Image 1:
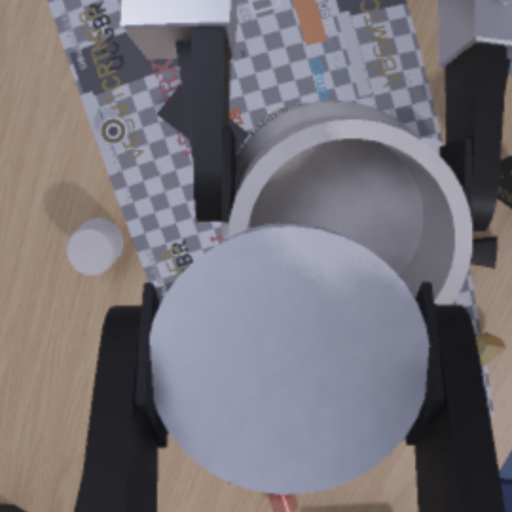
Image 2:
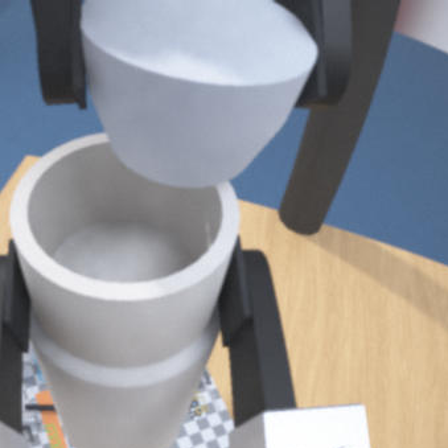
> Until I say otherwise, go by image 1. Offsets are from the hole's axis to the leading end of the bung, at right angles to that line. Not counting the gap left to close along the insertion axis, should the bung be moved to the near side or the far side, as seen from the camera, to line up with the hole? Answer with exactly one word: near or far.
near
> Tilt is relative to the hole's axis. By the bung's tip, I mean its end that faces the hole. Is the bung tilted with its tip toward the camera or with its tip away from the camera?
It's tilted 3° with its tip away from the camera.
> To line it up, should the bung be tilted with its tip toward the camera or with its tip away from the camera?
Tilt it 3° with its tip toward the camera.
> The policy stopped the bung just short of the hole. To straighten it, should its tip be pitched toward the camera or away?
Its tip should be pitched toward the camera.
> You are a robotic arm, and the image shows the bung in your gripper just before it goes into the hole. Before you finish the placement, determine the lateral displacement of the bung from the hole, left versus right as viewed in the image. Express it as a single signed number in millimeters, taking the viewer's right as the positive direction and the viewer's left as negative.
-12.5 mm
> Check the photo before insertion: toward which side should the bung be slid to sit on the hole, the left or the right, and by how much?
The right, 12.5 mm
